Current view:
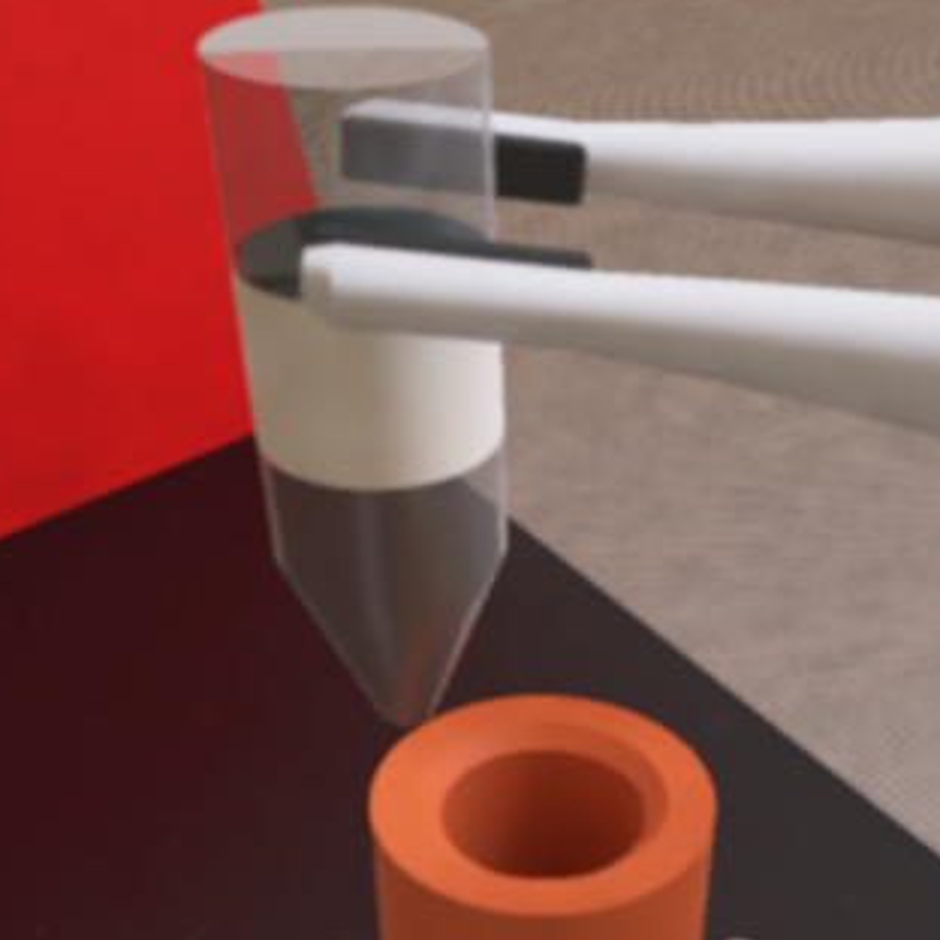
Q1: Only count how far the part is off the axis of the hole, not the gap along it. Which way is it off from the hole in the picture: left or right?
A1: Left
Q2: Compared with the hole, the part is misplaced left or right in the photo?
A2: Left
